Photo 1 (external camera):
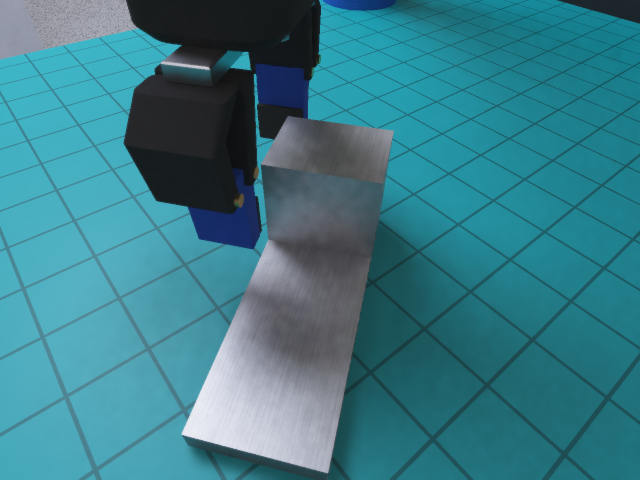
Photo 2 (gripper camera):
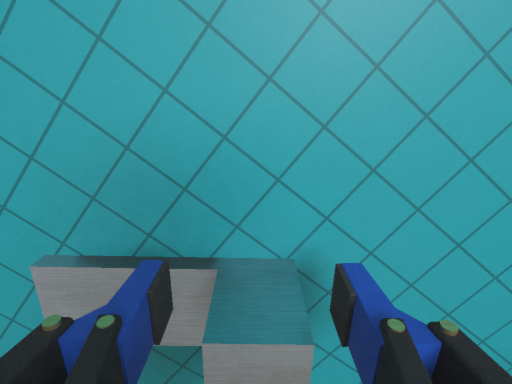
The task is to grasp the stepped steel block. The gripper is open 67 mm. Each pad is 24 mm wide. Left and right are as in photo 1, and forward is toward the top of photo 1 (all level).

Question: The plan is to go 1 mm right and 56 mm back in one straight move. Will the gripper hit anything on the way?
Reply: Yes.
